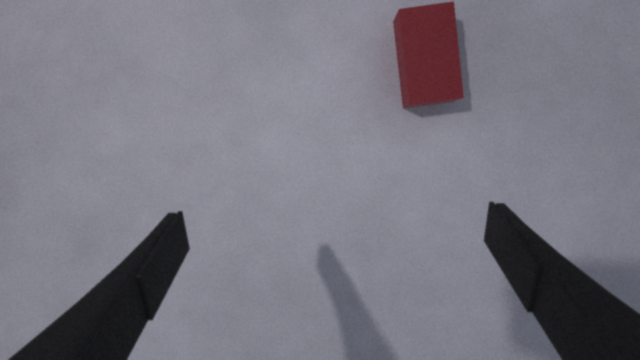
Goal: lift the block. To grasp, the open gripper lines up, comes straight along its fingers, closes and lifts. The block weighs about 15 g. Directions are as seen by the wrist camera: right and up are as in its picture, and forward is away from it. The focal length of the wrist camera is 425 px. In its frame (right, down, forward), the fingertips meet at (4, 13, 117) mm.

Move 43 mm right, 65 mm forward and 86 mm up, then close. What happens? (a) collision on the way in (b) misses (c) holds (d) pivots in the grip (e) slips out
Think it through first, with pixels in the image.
Open fingertips: (333, 11) and (527, 3)
Their height above the table: 16 mm
Way in: clear.
The fingers overlap it by 5 mm from their tips.
Width at the pads: 23 mm
Once gripped, the pads press on it head-on.
Weight: about 15 g
Center of mass: (426, 58)
The pads can hold that.
Answer: c

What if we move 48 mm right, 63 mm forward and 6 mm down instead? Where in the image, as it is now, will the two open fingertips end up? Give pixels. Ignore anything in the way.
(344, 225) and (540, 220)
